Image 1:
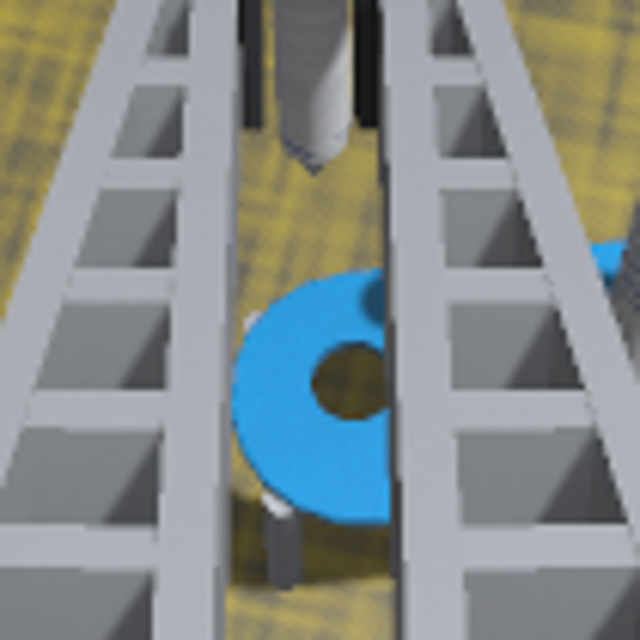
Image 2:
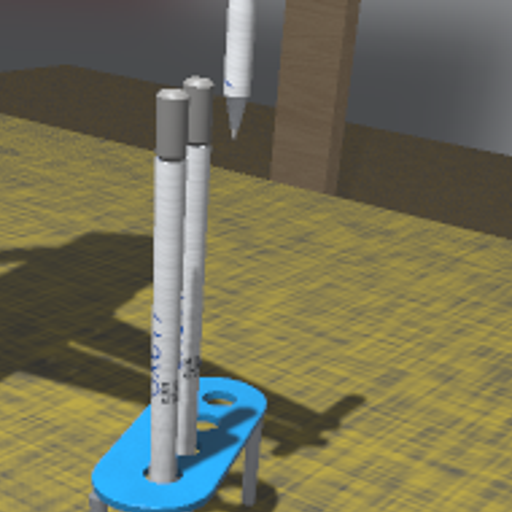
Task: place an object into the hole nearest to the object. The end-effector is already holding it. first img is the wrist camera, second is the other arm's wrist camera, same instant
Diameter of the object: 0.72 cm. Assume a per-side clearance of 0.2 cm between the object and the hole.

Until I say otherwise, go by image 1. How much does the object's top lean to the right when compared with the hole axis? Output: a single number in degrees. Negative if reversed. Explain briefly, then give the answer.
Bottom at (313, 174)
30 mm back along its center line: (311, 46)
If it were straight, that would be at (313, 46)
The difference has a component of 1.5 px to the left
At about 10.62 px/mm, that's 1.5 / 10.62 = 0.1 mm
Its top leans asin(0.1 / 30) = 0° that way
=> 0
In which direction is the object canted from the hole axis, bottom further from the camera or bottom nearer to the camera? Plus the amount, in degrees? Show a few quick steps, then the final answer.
If it were straight, the object would be seen about 24° from end-on
It's seen about 24° from end-on
Its top leans 24 - 24 = 0°
=> 0 deg
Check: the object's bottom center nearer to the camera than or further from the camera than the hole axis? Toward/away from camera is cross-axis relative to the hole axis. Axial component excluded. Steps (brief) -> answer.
Image 1: bottom at (313, 174), hole at (353, 380)
Image 2: bottom at (233, 139), hole at (219, 398)
Let g be the gap along the axis, d the offset away from image 1's camera, and s the offset to the right in image 1
s ≈ -5.1 mm
In image 1 it looks 21.4 mm out along the axis: 0.33 g + 0.94 d + 0.02 s = 21.4
In image 2 it looks 69.9 mm out along the axis: 0.91 g - 0.17 d - 0.38 s = 69.9
Solving: g = 74.1 mm, d = -3.1 mm
=> Nearer
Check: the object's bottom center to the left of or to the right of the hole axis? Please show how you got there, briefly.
Bottom at (313, 174), hole at (353, 380)
Gap along the axis ≈ 74.1 mm
Pushed straight in, it lands at (314, 402)
Its miss has a component of 39.4 px to the left
Scale that way ≈ 7.69 px/mm
Offset = 39.4 / 7.69 = 5.1 mm
=> Left
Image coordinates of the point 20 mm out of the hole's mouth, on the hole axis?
(356, 327)
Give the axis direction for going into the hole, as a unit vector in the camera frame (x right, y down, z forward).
[0.00, 0.51, 0.86]
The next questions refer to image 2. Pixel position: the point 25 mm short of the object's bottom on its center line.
(240, 32)
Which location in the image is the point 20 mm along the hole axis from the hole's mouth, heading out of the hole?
(223, 337)
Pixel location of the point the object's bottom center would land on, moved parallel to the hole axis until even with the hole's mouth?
(217, 390)
